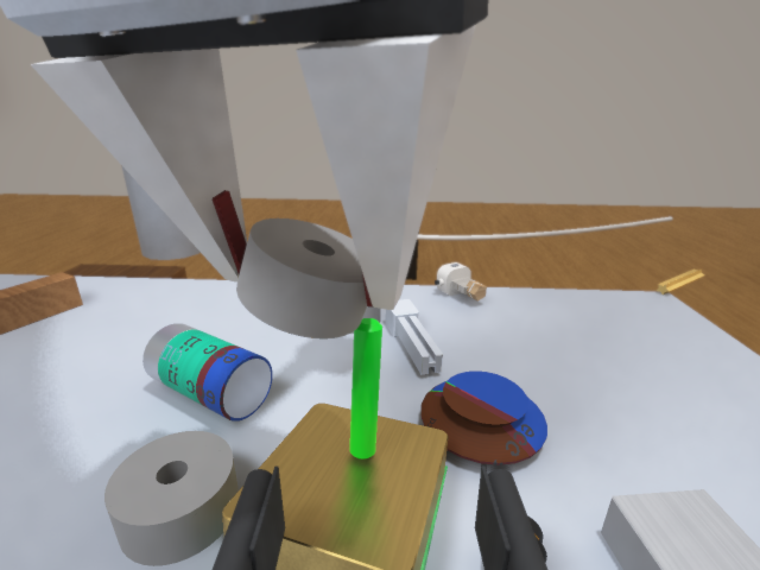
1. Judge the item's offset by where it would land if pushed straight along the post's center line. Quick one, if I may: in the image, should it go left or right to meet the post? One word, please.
right

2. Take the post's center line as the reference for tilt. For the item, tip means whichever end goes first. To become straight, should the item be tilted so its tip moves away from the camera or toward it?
It should be tilted so its tip moves toward the camera.

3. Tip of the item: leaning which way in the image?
Left
